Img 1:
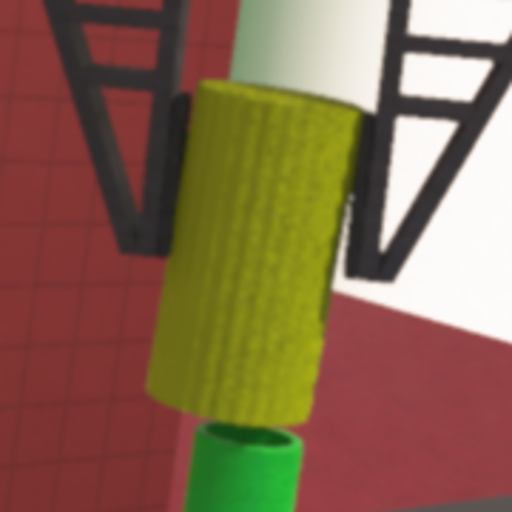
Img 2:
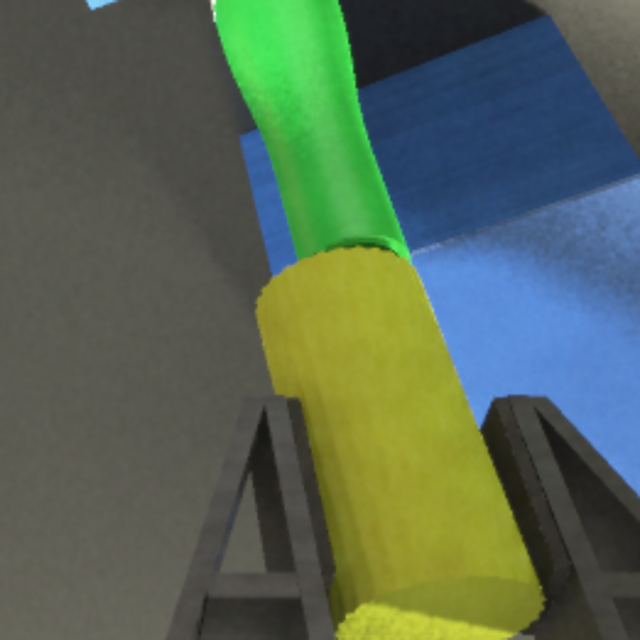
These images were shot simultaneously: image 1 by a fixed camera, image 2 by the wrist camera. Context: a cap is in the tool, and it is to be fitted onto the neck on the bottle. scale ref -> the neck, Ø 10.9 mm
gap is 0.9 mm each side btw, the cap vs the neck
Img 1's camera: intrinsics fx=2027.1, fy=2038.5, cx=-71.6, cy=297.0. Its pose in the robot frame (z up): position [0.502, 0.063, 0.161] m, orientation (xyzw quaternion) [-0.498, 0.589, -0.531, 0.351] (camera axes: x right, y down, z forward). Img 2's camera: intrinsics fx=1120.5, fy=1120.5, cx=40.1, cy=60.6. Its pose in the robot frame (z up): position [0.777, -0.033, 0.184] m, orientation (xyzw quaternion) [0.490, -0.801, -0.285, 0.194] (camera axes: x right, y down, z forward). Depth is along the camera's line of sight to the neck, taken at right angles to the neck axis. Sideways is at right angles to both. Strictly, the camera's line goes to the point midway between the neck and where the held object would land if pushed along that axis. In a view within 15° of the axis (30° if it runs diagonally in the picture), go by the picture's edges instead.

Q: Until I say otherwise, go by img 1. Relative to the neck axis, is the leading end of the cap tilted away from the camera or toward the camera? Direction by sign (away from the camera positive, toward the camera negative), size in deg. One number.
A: +2

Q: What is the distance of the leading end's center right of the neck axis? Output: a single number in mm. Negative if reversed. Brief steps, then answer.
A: Leading end at x=226, y=401, neck at x=249, y=434
Gap along the axis ≈ 3.1 mm
Pushed straight on, it lands at x=222, y=430
Its miss has a component of 27.0 px left
Scale that way ≈ 10.12 px/mm
Offset = 27.0 / 10.12 = 2.7 mm
Final answer: -2.7

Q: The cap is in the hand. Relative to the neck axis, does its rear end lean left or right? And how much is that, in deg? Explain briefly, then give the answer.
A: Leading end at x=226, y=401
30 mm back along its center line: x=280, y=103
If it were straight, that would be at x=270, y=100
The difference has a component of 9.9 px right
At about 10.46 px/mm, that's 9.9 / 10.46 = 0.9 mm
Its rear end leans asin(0.9 / 30) = 2° that way, so its leading end points left
Final answer: right, 2°
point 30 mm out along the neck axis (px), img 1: x=293, y=135
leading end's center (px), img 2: x=337, y=299
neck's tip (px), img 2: x=357, y=271
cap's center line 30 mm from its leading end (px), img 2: x=436, y=612
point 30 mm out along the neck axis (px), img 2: x=449, y=566
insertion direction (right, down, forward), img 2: [-0.03, -0.65, 0.76]
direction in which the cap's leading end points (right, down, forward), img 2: [-0.06, -0.67, 0.74]
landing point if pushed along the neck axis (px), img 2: x=330, y=274

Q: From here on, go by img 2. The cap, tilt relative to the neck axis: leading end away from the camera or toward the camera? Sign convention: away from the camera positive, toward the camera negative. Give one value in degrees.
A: -2

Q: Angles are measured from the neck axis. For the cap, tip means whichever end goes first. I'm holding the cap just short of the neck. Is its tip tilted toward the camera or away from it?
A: Toward the camera.
